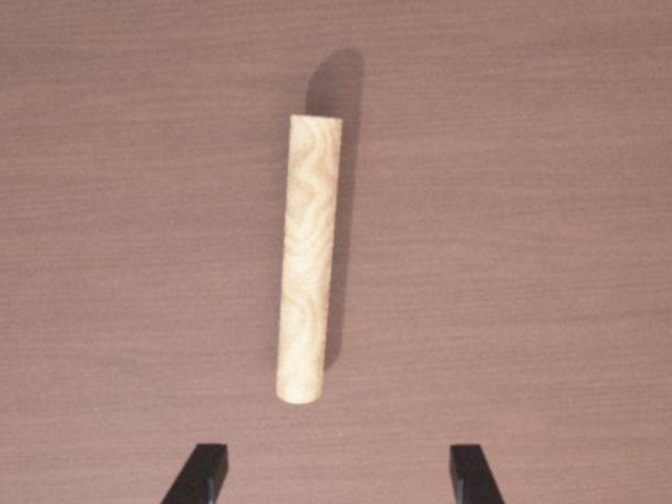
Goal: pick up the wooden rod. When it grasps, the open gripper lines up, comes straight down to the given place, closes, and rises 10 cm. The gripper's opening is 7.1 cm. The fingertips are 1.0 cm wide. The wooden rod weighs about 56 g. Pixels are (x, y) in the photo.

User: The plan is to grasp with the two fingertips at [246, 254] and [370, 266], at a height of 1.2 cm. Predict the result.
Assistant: It's held firmly, and lifts cleanly.
